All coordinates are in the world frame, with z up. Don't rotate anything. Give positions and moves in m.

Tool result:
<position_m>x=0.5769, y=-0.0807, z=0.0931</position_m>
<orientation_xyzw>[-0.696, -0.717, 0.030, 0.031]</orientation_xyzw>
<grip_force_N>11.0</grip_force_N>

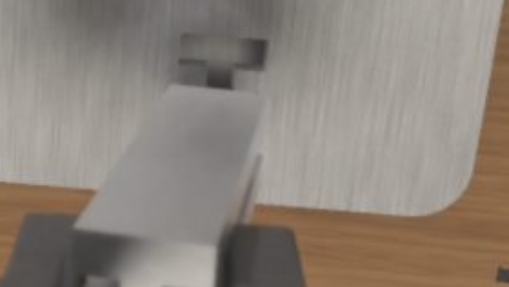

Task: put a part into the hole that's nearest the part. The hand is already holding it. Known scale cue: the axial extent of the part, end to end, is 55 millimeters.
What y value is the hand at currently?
-0.0807
